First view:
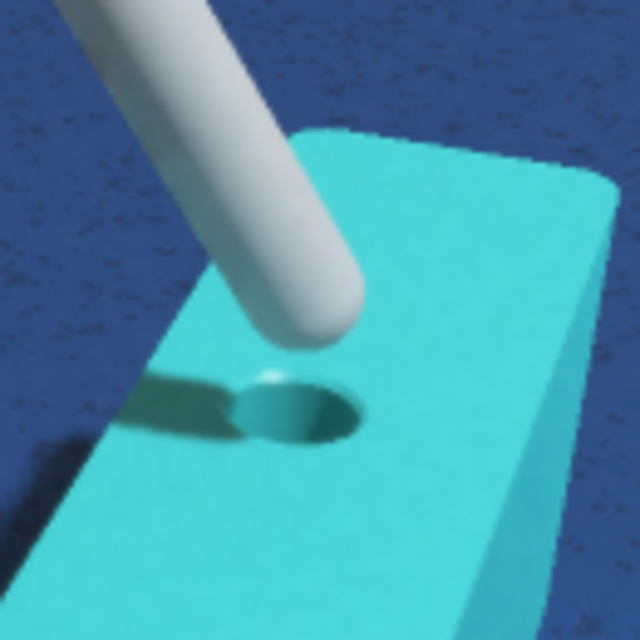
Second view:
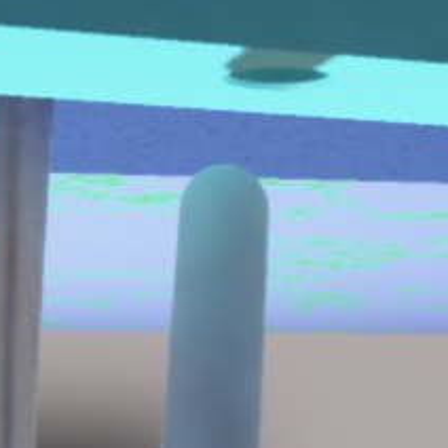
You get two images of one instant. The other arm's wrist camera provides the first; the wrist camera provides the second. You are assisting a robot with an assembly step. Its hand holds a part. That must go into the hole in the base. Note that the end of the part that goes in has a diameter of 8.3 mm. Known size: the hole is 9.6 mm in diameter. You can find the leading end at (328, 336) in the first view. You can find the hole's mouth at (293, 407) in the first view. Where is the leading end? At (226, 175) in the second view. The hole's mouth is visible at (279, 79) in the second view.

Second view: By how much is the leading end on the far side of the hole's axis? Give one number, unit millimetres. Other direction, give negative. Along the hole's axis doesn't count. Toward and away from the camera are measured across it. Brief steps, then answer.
The second view: leading end at (226, 175), hole at (279, 79)
The first view: leading end at (328, 336), hole at (293, 407)
Let g be the gap along the axis, d the offset away from the second view's camera, and s the offset to the right in the second view
s ≈ -5.0 mm
In the second view it looks 8.8 mm out along the axis: 0.98 g + 0.19 d = 8.8
In the first view it looks 1.9 mm across the axis (right is positive): 0.99 d - 0.17 s = 1.9
Solving: g = 8.8 mm, d = 1.1 mm
Answer: 1.1
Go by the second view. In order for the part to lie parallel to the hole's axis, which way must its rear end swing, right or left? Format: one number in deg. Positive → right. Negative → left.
2
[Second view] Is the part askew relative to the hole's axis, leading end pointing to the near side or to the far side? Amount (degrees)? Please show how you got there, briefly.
If it were straight, the part would be seen about 82° from end-on
It's seen about 51° from end-on
Its rear end leans 82 - 51 = 31° to the near side, so its leading end points to the far side
Answer: 31° to the far side
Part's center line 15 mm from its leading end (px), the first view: (232, 173)
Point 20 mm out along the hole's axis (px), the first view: (321, 159)
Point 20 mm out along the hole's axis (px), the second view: (280, 296)
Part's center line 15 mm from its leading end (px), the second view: (218, 308)
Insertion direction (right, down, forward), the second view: [0.00, -1.00, -0.04]
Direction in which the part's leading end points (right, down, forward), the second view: [0.02, -0.87, 0.49]
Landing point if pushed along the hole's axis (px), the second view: (225, 81)
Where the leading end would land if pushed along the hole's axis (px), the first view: (316, 443)
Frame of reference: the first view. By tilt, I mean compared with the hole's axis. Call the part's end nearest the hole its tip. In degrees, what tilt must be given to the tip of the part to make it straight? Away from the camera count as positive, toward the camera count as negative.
-9°
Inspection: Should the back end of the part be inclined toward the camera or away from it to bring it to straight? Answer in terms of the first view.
The back end should be inclined 9° away from the camera.
